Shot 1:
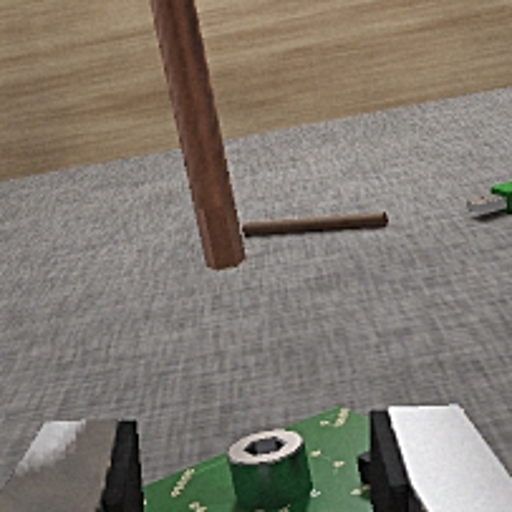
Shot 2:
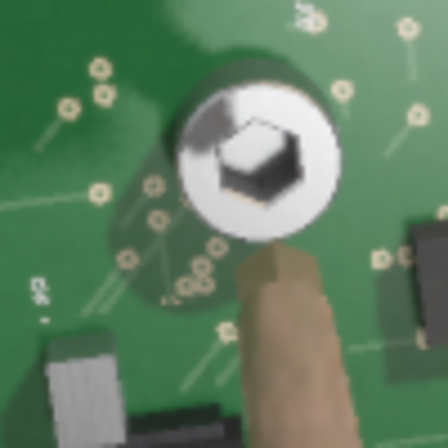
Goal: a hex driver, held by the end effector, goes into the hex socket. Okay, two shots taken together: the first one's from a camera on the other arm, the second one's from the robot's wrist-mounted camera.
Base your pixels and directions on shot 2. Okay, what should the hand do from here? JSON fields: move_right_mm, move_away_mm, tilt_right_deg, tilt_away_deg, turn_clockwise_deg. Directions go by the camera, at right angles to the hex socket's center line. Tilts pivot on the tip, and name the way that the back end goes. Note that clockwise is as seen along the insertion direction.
{"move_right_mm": 0.1, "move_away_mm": 0.0, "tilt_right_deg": 0, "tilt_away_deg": 0, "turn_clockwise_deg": 0}
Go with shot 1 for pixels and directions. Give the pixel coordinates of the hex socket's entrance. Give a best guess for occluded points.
[264, 446]
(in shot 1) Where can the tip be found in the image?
[226, 265]
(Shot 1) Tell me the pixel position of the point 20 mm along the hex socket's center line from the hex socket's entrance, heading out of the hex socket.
[241, 334]
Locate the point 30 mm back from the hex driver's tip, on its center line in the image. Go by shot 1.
[186, 70]
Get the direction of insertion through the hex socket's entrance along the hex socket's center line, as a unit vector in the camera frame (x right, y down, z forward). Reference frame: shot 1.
[0.17, 0.91, 0.38]
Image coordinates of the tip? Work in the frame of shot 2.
[277, 282]
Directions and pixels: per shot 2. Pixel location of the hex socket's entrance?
[260, 164]
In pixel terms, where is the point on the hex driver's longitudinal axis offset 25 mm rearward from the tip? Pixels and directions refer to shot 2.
[297, 403]
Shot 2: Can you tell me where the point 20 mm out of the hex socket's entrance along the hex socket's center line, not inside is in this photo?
[271, 234]
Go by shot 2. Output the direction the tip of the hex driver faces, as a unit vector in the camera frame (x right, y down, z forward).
[-0.10, -0.23, 0.97]
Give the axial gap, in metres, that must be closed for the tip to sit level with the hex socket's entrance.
0.032 m
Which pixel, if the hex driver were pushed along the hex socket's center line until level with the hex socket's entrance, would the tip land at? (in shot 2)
[259, 164]
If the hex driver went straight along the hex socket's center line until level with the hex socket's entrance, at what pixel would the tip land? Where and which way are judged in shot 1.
[264, 446]
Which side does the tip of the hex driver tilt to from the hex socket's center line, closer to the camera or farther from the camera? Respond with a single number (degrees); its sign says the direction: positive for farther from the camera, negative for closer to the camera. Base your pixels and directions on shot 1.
0
